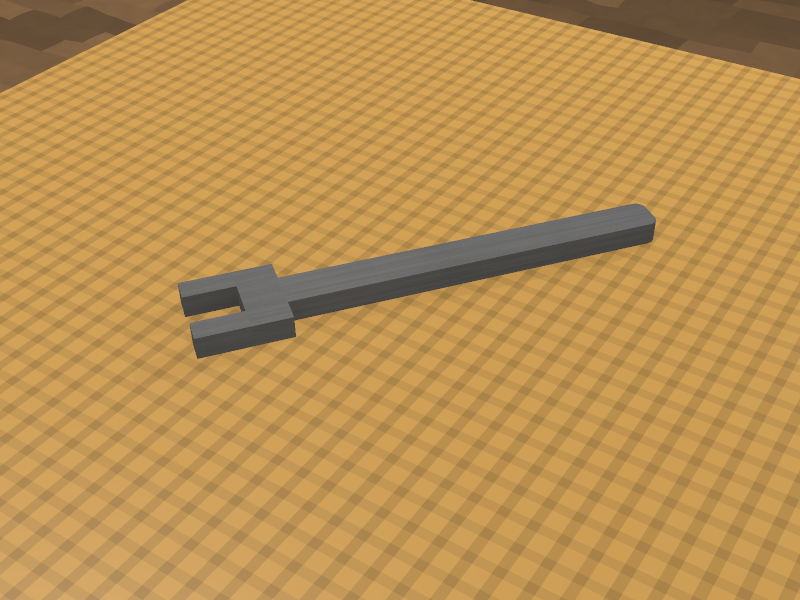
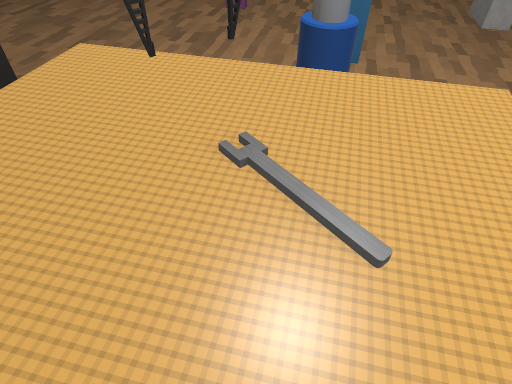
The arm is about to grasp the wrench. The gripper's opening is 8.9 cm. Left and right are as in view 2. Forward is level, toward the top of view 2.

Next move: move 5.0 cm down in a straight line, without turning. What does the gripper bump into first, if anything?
The table
